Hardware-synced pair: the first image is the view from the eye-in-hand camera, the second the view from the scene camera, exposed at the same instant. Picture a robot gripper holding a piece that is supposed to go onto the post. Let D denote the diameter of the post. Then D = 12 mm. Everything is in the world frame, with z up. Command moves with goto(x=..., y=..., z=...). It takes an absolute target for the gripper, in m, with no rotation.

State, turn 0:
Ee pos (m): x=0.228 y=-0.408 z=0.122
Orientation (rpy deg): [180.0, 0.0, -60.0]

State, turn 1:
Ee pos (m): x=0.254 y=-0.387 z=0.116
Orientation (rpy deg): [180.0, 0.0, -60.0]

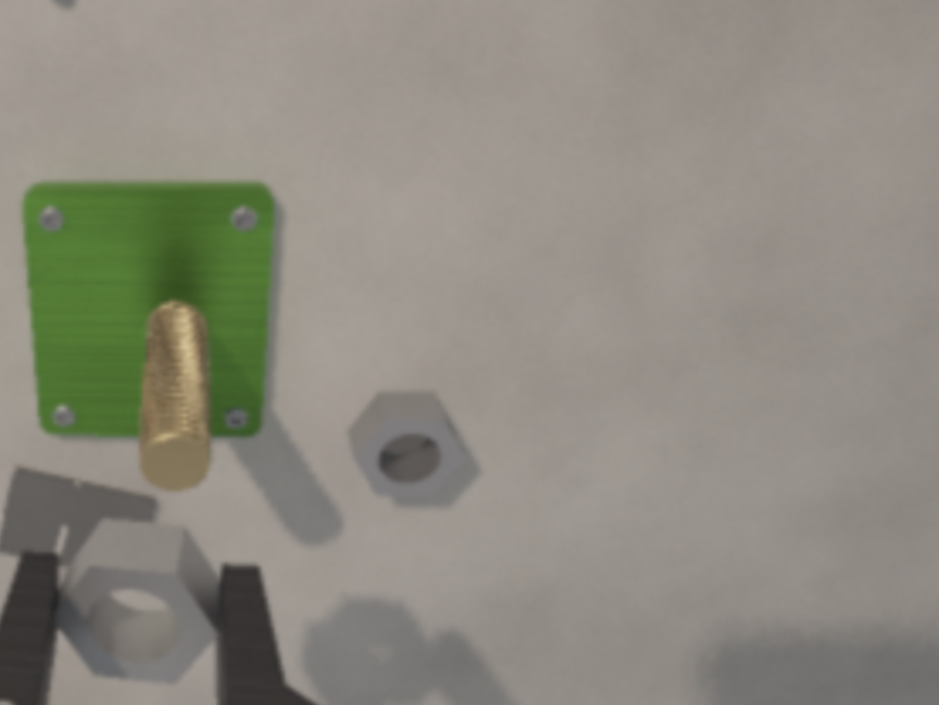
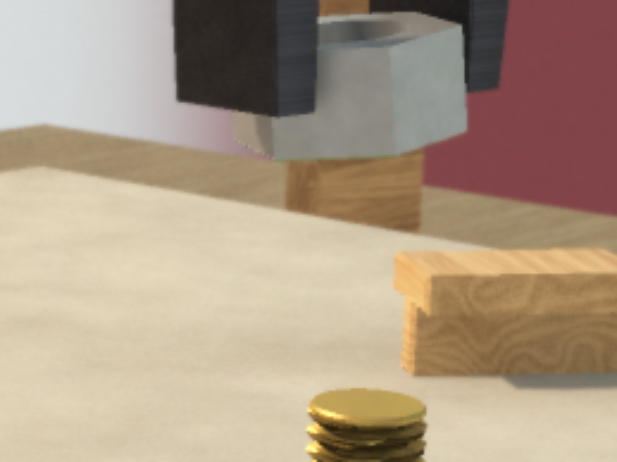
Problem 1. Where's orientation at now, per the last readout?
[180.0, 0.0, -60.0]
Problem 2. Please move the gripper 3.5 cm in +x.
goto(x=0.289, y=-0.387, z=0.116)
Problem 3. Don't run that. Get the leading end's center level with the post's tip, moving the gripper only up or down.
goto(x=0.254, y=-0.387, z=0.089)
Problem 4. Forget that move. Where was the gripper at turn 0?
x=0.228 y=-0.408 z=0.122
